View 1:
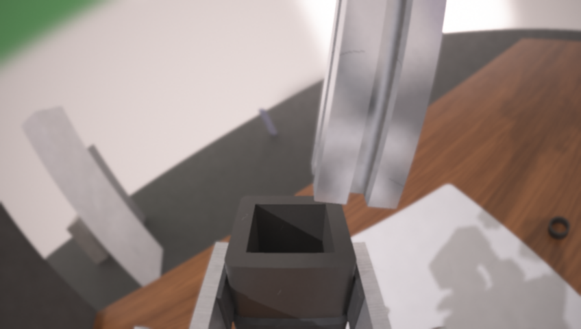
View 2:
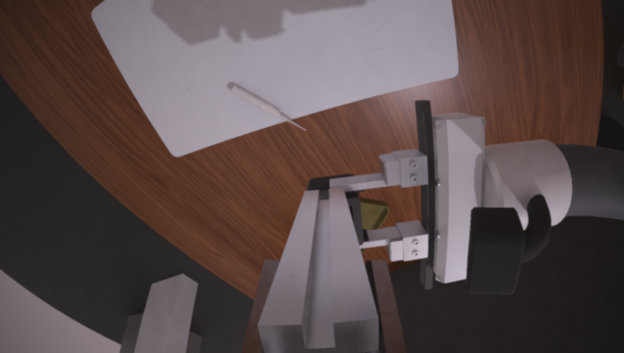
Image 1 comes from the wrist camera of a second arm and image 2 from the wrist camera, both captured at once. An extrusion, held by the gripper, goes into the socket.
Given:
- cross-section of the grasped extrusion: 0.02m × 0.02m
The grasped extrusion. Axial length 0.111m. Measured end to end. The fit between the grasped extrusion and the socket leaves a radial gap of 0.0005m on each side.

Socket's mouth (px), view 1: (290, 226)
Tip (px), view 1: (350, 183)
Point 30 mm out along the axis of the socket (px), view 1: (290, 114)
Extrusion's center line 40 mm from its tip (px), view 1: (382, 25)
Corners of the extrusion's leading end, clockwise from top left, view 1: (311, 162), (376, 170), (396, 208), (314, 201)
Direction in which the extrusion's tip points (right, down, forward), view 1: [-0.11, 0.89, 0.44]
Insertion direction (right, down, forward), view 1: [0.00, 0.90, 0.43]
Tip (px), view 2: (325, 207)
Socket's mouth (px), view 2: (335, 225)
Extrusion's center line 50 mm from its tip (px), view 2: (325, 243)
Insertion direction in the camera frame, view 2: [0.05, -0.27, 0.96]
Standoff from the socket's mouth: 10.6 mm
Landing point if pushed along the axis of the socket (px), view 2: (325, 200)
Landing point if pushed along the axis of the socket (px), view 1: (346, 216)
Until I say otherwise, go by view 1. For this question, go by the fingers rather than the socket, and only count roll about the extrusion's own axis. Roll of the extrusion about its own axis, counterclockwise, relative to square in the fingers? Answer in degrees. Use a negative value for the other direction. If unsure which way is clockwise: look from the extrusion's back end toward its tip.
6
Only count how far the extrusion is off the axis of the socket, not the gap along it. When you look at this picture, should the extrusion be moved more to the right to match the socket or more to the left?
left
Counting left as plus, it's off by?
-15.0 mm
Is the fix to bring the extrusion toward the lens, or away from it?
Toward the lens, 5.8 mm.
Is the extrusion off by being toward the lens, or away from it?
Away from the lens, 5.8 mm.
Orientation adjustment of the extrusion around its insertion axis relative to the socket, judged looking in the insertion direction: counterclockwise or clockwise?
counterclockwise
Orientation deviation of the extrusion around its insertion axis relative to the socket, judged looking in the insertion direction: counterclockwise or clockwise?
clockwise
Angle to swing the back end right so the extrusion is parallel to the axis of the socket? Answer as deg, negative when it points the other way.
-7
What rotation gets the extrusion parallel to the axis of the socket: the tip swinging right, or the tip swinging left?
Right
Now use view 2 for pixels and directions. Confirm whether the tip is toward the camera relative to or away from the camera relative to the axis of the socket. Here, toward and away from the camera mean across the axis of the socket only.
Toward
